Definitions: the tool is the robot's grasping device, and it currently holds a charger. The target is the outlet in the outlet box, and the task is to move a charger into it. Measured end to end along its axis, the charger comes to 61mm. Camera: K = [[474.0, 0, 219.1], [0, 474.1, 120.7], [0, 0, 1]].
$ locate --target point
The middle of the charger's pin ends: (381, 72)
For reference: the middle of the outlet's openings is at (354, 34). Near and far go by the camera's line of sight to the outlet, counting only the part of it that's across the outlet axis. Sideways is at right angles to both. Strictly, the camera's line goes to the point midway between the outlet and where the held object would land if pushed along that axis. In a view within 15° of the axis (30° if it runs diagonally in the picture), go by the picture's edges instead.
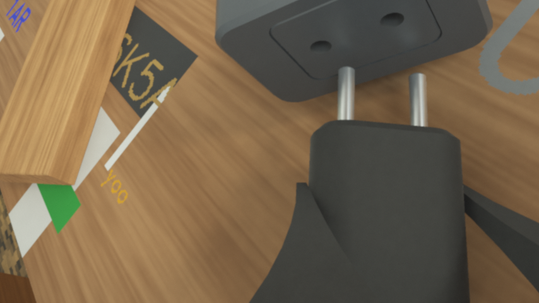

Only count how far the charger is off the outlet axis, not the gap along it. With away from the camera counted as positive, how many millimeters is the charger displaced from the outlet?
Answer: 14 mm
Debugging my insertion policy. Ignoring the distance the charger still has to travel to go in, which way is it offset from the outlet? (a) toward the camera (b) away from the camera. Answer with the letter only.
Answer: b
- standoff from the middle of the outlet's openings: 4 mm
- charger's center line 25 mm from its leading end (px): (382, 161)
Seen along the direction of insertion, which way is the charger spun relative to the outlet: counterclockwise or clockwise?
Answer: It's spun clockwise.
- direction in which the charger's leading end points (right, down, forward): [0.10, -0.94, 0.32]
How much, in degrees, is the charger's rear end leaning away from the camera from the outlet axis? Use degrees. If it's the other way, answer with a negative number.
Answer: 8
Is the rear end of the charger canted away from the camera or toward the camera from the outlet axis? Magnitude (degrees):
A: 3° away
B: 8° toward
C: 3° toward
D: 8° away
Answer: D
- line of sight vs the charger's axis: 65°
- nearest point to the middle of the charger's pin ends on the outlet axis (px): (356, 46)
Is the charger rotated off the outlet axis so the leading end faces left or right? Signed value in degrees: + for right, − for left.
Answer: 7
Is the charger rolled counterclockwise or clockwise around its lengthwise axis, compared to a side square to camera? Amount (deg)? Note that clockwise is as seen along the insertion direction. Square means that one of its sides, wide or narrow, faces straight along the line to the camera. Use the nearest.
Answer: 17° clockwise
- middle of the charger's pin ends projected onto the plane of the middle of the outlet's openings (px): (379, 60)
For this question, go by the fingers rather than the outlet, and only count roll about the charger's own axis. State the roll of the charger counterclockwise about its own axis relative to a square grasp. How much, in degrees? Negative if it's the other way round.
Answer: 1
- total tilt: 11°
